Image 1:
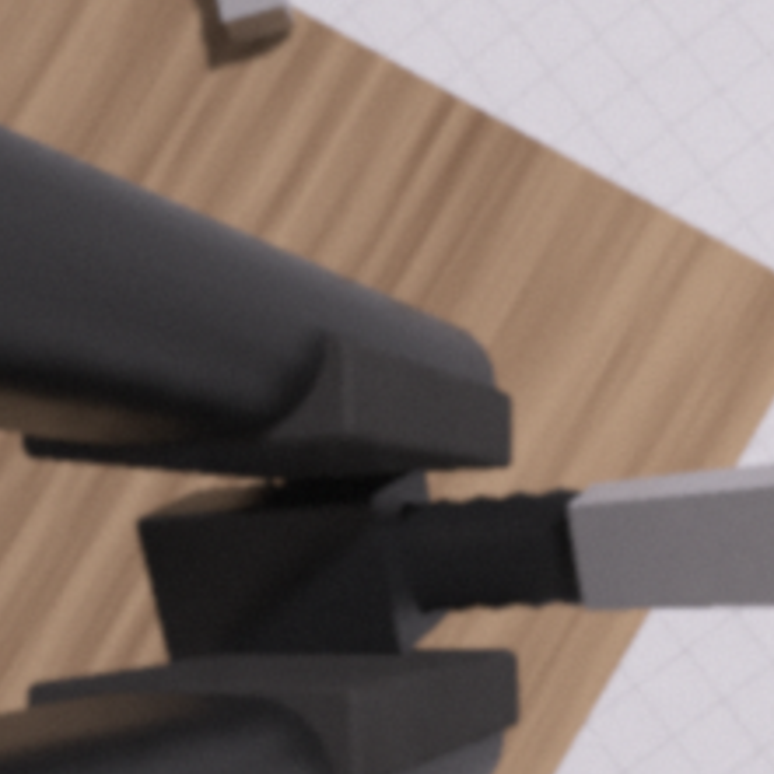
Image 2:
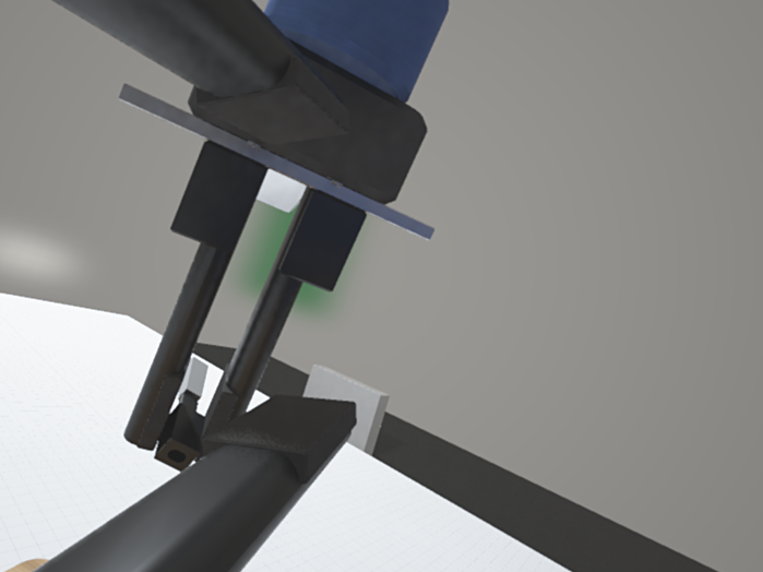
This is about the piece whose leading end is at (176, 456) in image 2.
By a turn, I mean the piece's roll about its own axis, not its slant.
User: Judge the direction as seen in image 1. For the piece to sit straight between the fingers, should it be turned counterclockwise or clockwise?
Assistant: Clockwise
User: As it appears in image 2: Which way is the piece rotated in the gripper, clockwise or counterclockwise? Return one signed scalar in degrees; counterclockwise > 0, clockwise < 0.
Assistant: -16.9
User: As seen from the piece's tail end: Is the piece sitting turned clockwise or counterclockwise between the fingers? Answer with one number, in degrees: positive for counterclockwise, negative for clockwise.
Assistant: 16.9
